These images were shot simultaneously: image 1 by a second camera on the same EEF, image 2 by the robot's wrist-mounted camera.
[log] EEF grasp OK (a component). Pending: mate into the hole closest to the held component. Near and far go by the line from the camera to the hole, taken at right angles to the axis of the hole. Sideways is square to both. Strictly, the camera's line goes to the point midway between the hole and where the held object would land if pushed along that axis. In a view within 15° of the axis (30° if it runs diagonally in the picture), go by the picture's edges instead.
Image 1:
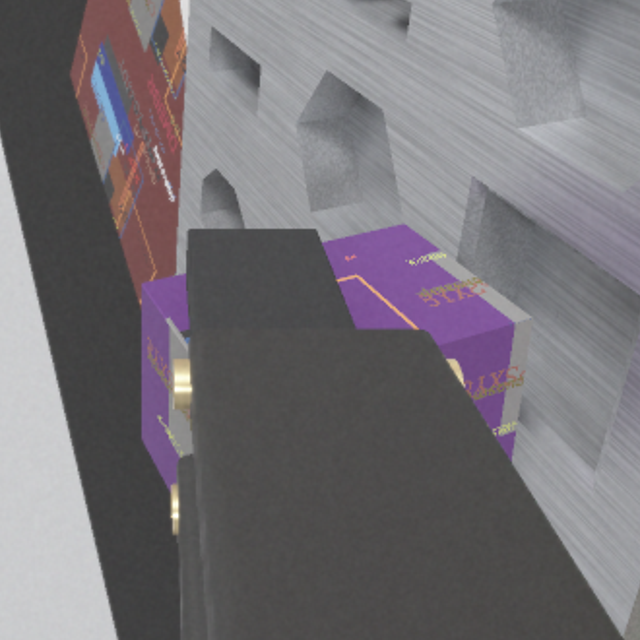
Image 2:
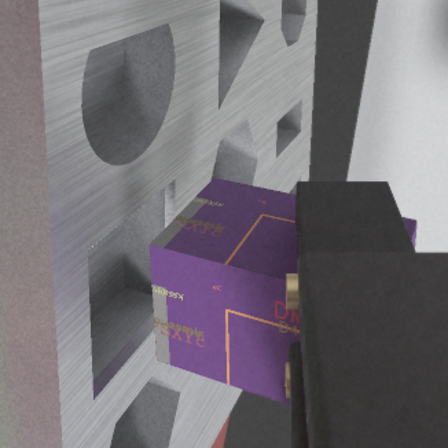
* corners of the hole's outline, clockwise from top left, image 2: [93, 254], [171, 189], [172, 300], [98, 386]
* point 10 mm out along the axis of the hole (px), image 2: [175, 290]
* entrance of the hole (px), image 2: [137, 280]
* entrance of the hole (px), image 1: [528, 324]
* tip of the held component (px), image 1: [454, 344]
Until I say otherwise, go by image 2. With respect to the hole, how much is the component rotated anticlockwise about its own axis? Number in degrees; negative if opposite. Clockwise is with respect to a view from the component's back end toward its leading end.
4
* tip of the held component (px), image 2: [186, 263]
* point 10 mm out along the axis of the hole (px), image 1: [480, 338]
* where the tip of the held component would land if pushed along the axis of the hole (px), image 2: [147, 253]
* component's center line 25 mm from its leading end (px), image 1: [326, 382]
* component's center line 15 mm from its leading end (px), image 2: [244, 278]
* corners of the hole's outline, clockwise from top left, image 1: [478, 190], [633, 304], [585, 475], [449, 340]
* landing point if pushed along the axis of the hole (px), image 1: [504, 330]
